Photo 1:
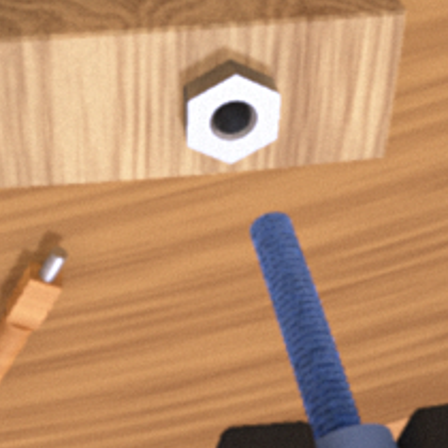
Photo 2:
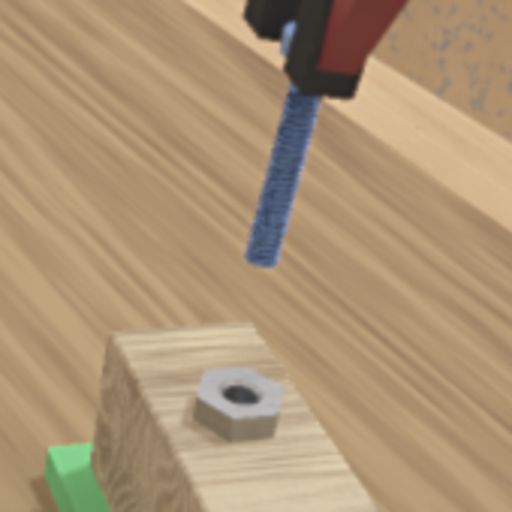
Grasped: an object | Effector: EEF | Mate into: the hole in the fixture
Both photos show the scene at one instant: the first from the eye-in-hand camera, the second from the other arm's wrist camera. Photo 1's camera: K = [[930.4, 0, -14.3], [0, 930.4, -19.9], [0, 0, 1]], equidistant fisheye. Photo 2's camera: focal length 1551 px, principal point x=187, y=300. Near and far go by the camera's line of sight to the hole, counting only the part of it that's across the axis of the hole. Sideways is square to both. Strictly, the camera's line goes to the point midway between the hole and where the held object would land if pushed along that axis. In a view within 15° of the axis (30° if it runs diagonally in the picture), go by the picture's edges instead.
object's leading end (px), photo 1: x=269, y=225
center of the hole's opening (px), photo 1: x=233, y=120
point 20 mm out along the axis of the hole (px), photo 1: x=264, y=217
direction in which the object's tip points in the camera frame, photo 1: [-0.03, -0.52, 0.85]
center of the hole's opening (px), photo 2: x=240, y=392
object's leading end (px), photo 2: x=260, y=260
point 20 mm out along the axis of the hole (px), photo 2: x=263, y=276
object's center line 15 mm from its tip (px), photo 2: x=286, y=162
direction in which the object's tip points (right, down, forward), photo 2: [-0.22, 0.88, 0.43]
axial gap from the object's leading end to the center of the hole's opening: 23 mm
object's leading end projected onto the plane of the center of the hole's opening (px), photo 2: x=234, y=392
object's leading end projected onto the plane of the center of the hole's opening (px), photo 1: x=234, y=114
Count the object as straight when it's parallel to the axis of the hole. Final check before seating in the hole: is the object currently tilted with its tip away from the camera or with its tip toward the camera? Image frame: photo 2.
It is tilted with its tip 6° toward the camera.
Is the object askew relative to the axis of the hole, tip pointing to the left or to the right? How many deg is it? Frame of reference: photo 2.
4° left
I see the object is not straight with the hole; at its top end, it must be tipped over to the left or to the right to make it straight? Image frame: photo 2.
It must be tipped to the left.
